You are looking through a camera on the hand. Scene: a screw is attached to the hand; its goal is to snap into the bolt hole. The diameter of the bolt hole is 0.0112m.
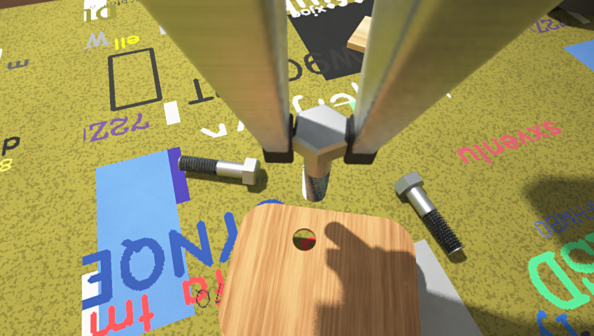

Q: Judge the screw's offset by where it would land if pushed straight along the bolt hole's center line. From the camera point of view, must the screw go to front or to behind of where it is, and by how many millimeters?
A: To front, 11 mm

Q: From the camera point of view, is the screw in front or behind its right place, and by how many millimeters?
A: Behind, 11 mm

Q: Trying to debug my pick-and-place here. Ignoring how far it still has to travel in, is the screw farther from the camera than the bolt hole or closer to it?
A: Farther

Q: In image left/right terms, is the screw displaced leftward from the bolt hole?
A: No

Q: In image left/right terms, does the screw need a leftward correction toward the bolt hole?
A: Yes

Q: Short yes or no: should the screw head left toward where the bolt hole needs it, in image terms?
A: Yes

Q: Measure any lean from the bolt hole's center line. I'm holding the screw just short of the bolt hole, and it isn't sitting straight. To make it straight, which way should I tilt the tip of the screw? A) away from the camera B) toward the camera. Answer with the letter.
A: B

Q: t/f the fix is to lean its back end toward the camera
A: false
